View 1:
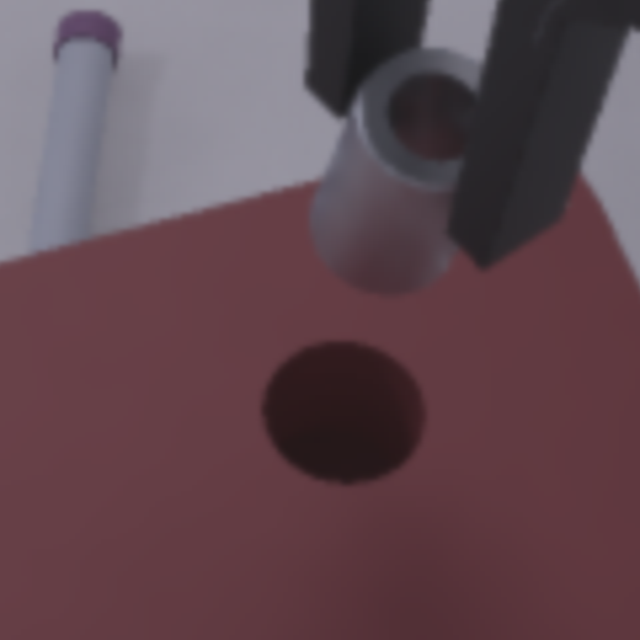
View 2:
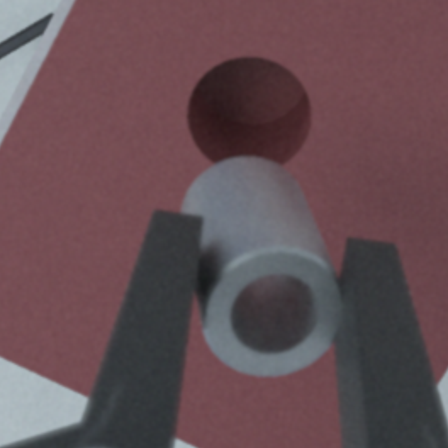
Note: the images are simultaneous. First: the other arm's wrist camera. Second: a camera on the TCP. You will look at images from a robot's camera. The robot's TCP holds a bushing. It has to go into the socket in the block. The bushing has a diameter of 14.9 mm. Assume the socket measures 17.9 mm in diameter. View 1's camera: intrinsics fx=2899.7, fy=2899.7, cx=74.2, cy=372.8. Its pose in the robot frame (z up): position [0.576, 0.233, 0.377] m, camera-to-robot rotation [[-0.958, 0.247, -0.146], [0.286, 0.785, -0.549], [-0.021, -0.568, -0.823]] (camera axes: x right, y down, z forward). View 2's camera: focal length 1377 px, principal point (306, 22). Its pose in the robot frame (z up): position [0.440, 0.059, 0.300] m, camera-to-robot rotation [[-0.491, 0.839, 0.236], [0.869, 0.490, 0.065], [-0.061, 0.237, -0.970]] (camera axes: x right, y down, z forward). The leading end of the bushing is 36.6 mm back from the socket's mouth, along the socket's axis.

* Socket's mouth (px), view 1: (343, 411)
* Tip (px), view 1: (383, 226)
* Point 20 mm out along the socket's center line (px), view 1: (360, 318)
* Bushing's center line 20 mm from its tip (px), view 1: (427, 134)
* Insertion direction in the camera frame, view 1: [-0.01, 0.50, 0.87]
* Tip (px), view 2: (243, 215)
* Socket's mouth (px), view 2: (249, 116)
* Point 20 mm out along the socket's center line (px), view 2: (245, 169)
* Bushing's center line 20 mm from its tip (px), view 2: (269, 296)
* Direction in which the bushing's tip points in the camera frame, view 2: [-0.18, -0.30, 0.94]
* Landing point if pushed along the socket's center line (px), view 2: (250, 109)
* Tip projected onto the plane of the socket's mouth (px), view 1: (350, 406)
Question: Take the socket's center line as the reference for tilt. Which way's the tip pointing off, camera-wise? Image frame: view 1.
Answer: Away from the camera.
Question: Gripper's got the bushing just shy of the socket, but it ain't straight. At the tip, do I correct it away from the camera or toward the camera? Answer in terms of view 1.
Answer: Toward
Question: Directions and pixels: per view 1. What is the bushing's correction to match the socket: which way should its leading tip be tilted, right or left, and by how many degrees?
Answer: Right, 7 degrees
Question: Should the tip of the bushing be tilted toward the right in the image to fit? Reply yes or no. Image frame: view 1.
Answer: yes
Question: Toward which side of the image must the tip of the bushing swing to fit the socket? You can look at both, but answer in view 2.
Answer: Right
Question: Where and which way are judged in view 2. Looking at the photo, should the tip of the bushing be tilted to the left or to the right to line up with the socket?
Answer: To the right.
